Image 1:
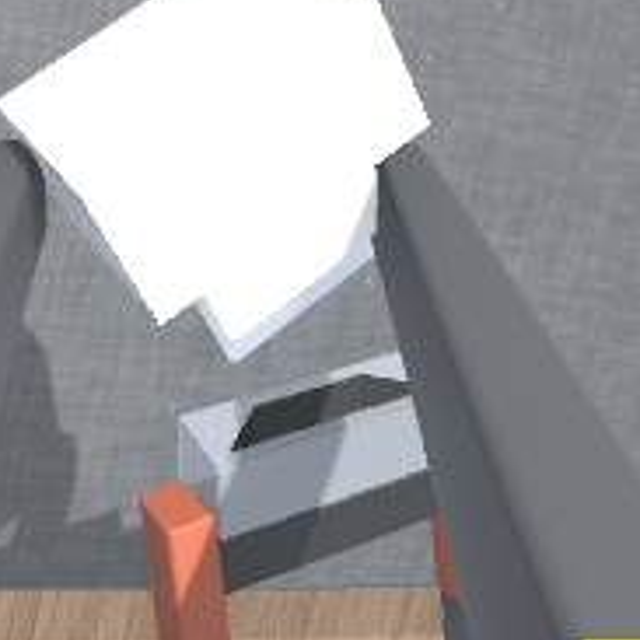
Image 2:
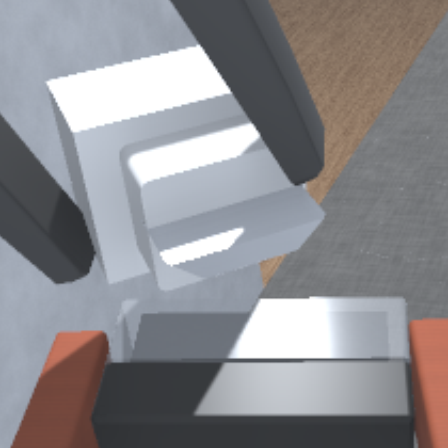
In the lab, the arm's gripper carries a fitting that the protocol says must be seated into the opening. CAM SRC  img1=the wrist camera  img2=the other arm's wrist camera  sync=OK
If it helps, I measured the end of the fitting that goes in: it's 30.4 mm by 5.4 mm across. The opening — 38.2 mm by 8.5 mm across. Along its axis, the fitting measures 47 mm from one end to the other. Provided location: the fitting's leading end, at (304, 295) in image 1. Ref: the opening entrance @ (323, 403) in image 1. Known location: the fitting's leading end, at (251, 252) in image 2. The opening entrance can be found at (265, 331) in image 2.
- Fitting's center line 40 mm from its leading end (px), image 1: (196, 92)
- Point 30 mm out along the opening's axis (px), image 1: (329, 233)
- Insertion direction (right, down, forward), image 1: [-0.01, 0.95, 0.31]
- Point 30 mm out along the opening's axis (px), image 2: (276, 218)
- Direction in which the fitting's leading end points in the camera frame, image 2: [0.42, 0.56, -0.71]
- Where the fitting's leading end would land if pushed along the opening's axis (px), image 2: (241, 333)
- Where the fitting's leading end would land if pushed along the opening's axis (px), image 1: (300, 409)
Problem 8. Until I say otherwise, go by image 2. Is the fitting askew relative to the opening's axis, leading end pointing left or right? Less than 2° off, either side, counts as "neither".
Right
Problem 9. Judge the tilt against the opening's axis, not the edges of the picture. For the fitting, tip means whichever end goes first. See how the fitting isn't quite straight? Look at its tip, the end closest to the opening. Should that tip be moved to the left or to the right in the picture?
Left
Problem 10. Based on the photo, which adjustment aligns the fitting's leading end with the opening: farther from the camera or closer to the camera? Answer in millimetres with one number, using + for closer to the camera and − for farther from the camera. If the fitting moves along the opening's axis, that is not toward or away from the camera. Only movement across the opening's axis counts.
0.9
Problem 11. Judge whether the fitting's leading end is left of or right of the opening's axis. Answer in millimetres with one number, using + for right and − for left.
-3.8
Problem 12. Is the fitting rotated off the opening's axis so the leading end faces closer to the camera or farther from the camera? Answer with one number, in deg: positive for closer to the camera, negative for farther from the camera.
5
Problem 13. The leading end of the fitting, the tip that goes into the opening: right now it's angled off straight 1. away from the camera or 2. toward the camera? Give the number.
2
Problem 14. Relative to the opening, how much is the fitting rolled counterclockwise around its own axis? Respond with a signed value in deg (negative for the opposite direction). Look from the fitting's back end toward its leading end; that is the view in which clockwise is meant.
0
